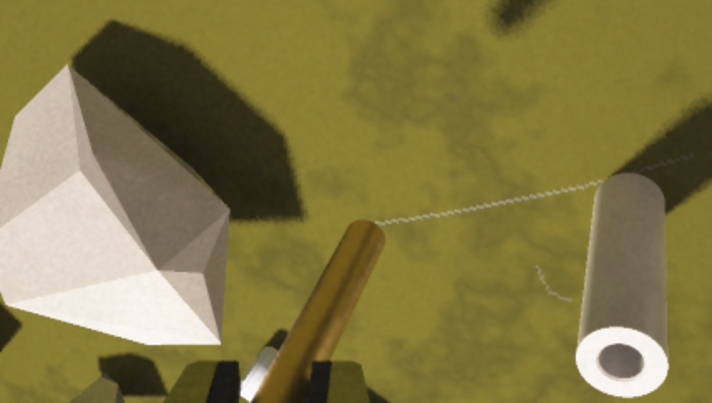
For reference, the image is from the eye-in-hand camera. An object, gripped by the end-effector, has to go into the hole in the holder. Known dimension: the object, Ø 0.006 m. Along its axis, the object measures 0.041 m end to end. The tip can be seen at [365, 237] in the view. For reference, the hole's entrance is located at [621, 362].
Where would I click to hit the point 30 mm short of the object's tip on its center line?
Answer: [289, 385]
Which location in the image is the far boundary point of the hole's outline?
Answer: [615, 378]
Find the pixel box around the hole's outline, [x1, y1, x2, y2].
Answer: [598, 345, 644, 380]
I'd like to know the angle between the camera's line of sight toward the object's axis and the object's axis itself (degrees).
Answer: 39.2°
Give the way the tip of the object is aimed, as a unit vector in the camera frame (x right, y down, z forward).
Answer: [0.25, -0.42, 0.87]
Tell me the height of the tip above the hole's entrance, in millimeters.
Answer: 2 mm
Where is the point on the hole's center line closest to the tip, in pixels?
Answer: [620, 370]
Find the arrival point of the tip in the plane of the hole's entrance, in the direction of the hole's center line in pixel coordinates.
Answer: [369, 230]
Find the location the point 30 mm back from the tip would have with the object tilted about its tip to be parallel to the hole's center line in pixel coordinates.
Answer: [289, 385]
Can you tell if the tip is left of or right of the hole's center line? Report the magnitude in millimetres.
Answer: Left, 40 mm
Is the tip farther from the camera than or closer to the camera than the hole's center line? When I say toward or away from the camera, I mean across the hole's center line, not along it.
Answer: Closer
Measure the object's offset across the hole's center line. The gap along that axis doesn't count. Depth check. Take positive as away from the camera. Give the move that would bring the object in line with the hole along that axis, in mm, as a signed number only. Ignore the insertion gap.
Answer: +10
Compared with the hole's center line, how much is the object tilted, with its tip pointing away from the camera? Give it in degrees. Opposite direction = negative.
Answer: 0.0
